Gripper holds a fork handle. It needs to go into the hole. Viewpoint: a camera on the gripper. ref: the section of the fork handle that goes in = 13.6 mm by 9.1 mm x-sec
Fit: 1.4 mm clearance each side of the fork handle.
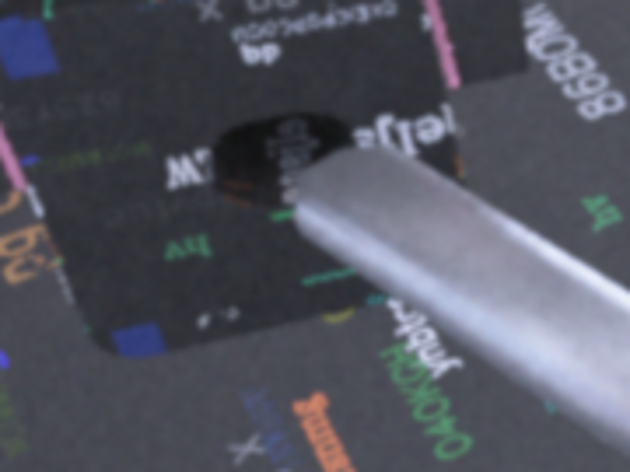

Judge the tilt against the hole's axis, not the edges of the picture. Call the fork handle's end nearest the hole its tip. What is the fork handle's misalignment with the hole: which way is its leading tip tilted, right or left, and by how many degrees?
Left, 31 degrees

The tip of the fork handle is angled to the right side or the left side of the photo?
It is angled to the left side.

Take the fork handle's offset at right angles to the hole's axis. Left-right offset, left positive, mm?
-5 mm

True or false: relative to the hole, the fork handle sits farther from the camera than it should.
False

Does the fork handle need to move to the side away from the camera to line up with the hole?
Yes

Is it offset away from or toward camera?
Toward
